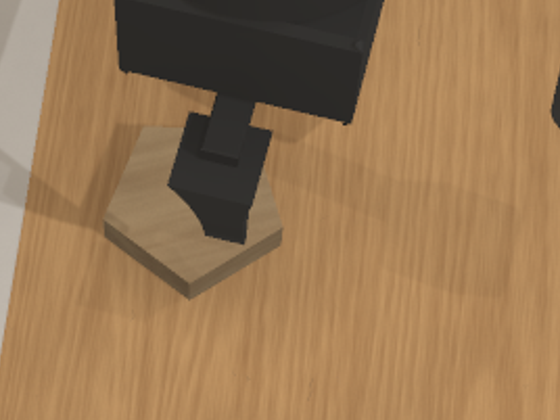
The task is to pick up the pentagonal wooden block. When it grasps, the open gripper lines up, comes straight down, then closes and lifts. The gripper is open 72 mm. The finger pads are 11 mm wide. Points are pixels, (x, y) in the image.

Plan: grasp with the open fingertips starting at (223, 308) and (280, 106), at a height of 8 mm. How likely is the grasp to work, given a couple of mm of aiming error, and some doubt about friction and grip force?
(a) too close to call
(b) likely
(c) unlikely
a
